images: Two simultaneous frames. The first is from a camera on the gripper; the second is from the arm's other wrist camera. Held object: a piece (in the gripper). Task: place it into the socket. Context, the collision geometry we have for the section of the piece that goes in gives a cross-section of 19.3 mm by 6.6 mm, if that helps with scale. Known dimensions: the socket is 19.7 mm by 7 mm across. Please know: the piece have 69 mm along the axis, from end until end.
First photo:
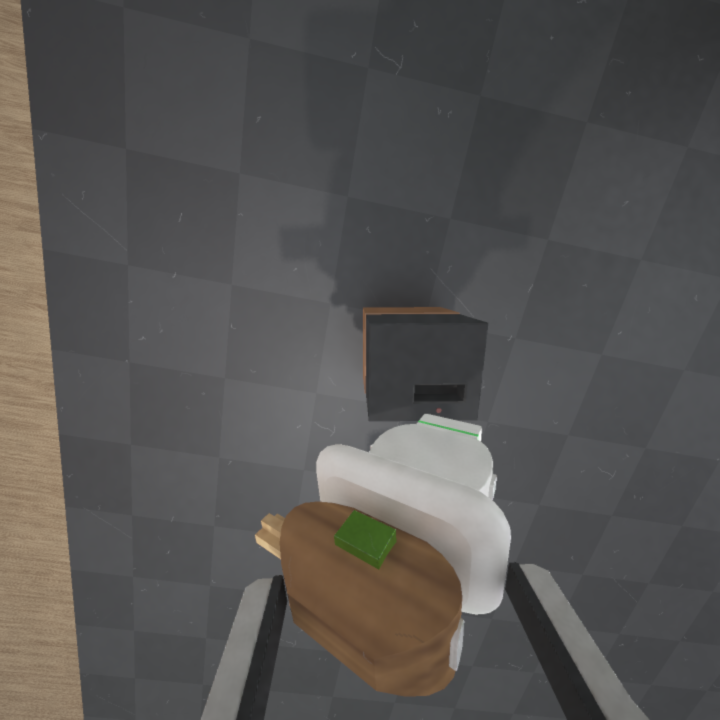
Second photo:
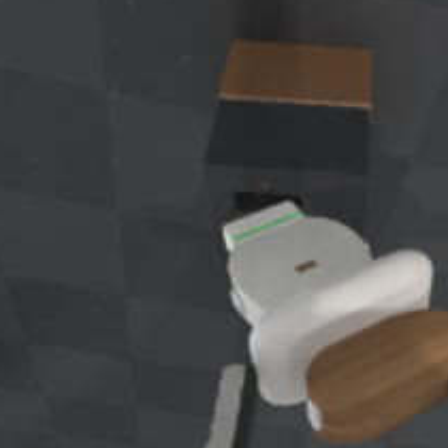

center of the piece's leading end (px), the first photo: x=451, y=427
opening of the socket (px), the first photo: x=439, y=393
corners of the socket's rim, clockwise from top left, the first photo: x=414, y=385, x=465, y=385, x=464, y=401, x=414, y=402
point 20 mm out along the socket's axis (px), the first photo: x=457, y=416
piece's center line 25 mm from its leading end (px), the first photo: x=426, y=471
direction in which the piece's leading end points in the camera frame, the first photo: [0.53, -0.30, 0.79]
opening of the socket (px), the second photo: x=267, y=204
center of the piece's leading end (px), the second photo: x=257, y=222
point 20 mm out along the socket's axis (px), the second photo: x=259, y=255
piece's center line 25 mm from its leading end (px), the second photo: x=305, y=279
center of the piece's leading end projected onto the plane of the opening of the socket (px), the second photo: x=264, y=185
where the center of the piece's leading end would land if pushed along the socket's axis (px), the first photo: x=439, y=409
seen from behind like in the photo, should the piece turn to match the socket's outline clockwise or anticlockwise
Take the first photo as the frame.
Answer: clockwise
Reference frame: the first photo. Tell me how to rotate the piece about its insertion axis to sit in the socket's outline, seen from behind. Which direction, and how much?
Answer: Clockwise, 2 degrees
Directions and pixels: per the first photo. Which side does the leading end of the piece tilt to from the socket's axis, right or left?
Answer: right
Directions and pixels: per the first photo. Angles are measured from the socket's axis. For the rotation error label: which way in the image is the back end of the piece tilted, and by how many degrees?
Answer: Left, 34°
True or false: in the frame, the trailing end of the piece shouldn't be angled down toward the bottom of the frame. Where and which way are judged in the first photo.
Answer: True
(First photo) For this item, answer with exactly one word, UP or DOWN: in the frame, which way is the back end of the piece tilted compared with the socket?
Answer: DOWN
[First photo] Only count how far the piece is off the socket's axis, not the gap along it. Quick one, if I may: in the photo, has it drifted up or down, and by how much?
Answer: Down, 7 mm
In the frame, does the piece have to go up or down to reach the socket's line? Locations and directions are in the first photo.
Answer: It has to go up in the frame.
